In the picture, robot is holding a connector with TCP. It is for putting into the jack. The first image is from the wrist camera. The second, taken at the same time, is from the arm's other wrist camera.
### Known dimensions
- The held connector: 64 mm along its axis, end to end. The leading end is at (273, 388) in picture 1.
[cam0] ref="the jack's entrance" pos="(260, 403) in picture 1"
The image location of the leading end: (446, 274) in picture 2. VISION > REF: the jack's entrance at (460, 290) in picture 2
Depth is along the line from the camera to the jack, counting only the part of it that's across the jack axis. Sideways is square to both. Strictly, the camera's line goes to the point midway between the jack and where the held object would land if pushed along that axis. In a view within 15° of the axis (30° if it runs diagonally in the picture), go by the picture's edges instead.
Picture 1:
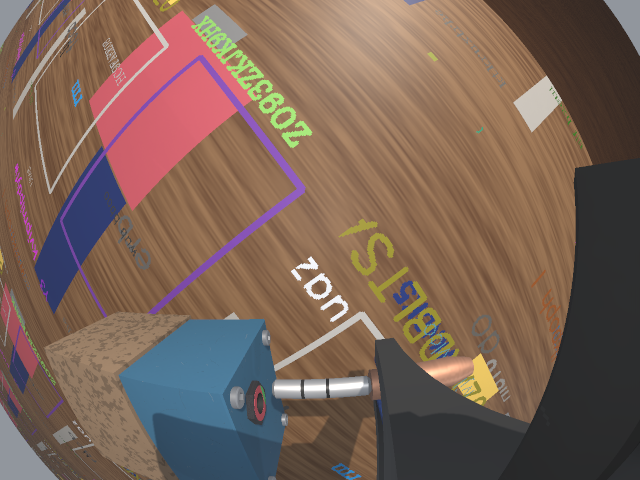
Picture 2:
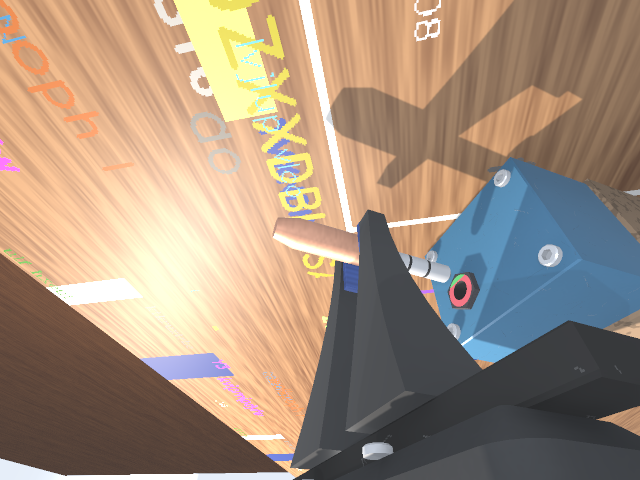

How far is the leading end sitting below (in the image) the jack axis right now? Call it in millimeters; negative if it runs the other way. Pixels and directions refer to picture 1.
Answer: -5
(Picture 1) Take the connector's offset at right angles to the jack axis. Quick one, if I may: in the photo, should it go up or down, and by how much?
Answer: Down, 5 mm
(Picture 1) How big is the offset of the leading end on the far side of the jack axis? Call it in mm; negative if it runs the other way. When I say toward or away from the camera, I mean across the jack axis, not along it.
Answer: 5
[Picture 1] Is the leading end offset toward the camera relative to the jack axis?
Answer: No
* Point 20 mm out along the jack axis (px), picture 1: (328, 401)
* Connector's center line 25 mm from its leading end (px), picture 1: (354, 386)
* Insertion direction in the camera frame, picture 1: [-0.99, 0.10, 0.03]
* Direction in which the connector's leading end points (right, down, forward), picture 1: [-1.00, 0.07, 0.04]
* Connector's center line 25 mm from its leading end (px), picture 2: (385, 257)
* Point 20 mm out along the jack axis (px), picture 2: (409, 277)
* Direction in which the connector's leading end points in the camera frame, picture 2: [0.93, 0.26, 0.25]
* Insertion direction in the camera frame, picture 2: [0.95, 0.24, 0.22]
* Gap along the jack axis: 3 mm
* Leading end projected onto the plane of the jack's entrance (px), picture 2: (454, 276)
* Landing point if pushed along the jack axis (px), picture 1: (264, 388)
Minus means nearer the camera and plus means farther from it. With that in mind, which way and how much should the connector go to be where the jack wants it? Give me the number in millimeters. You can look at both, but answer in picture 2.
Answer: -5 mm
